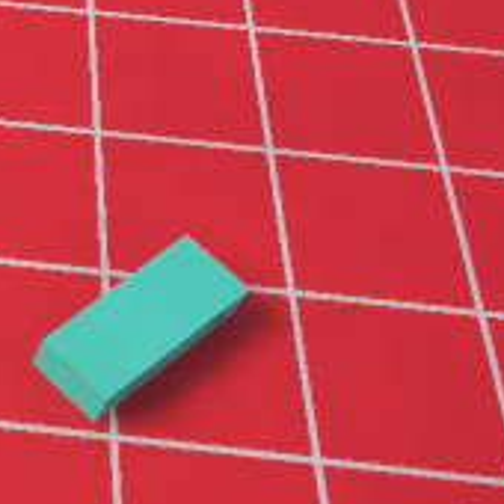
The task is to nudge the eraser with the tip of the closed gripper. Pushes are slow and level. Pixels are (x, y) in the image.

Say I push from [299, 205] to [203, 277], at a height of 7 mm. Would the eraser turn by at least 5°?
No
